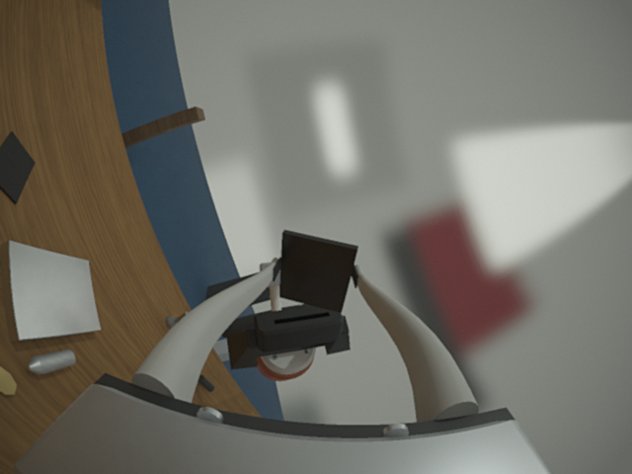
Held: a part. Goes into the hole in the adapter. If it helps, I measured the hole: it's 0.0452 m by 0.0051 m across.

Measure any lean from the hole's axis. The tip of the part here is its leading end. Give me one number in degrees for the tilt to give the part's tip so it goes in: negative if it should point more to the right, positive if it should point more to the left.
-2.5°

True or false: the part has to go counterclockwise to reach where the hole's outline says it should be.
True.

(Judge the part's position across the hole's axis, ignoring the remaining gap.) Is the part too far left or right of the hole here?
right

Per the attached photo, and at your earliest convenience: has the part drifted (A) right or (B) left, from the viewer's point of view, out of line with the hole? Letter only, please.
A

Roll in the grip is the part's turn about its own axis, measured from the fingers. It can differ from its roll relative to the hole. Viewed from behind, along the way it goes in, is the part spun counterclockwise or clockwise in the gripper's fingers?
clockwise

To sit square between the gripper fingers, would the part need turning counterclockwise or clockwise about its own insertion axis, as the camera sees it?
Counterclockwise

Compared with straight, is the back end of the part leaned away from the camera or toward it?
Toward the camera

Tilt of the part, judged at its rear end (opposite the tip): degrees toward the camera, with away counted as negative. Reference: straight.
6.8°

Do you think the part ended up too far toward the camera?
Yes
